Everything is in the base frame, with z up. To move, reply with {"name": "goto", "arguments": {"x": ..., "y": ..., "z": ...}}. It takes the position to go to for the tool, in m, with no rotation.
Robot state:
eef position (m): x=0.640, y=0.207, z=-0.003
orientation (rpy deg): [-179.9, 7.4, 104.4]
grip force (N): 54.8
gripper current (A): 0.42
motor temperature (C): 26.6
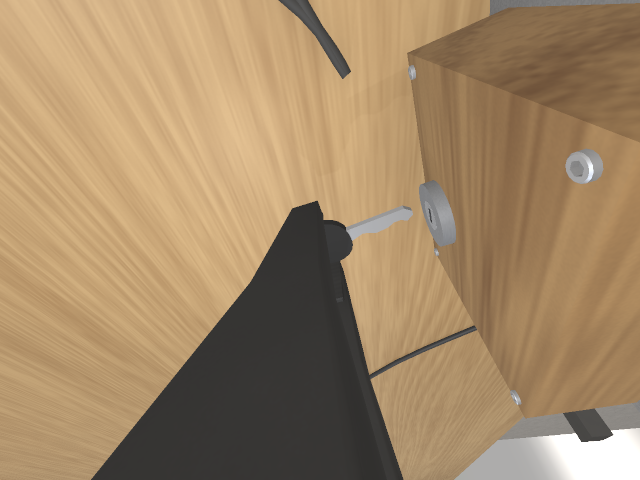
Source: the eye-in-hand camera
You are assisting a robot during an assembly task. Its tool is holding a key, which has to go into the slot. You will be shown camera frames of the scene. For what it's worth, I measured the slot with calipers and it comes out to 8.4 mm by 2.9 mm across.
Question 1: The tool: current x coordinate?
0.640 m
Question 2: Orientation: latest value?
[-179.9, 7.4, 104.4]
